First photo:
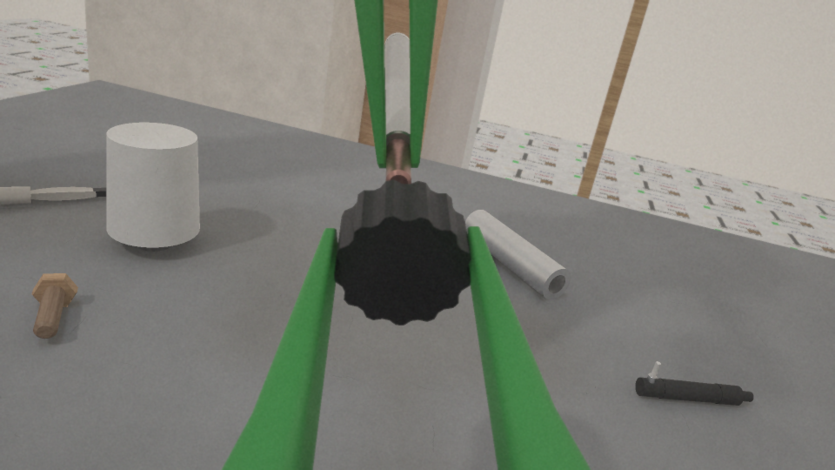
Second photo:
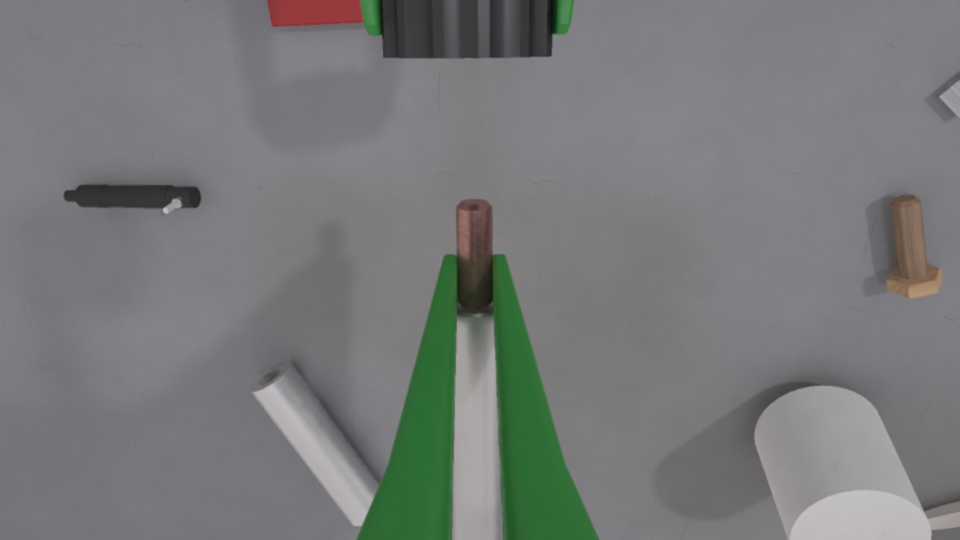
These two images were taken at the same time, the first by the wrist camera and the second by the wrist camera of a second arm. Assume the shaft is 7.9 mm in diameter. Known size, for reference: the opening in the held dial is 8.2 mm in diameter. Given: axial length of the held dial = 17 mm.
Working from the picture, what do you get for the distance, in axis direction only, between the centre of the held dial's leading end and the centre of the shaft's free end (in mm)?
30 mm
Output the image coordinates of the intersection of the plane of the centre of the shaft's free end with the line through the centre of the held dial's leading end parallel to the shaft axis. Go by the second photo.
[469, 202]
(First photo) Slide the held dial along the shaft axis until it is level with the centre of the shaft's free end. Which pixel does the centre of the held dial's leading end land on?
[402, 179]
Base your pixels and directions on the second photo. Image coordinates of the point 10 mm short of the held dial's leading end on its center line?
[467, 3]
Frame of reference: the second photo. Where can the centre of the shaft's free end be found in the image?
[474, 201]
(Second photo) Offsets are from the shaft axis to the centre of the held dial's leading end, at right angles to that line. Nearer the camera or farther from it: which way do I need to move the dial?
Farther from it.
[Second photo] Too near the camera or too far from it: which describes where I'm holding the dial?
Too near the camera.
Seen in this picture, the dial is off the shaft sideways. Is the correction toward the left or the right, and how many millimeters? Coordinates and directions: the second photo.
Toward the right, 1 mm
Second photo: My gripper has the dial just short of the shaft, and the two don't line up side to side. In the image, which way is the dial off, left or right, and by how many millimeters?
Left, 1 mm
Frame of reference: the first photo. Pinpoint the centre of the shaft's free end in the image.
[398, 182]
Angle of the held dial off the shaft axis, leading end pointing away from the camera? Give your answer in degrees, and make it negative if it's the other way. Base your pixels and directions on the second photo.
0
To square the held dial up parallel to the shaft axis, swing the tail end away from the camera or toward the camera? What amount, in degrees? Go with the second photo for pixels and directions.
0°
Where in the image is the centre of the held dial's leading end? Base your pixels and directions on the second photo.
[467, 56]
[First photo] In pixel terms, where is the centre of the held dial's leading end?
[402, 234]
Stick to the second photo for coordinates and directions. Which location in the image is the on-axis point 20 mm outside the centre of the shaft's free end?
[473, 106]
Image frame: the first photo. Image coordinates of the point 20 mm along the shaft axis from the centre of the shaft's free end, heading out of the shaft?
[398, 218]
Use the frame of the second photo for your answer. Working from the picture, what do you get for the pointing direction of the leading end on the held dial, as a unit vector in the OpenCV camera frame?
[0.01, 0.95, 0.30]
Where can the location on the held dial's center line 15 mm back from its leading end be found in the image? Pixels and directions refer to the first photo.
[403, 269]
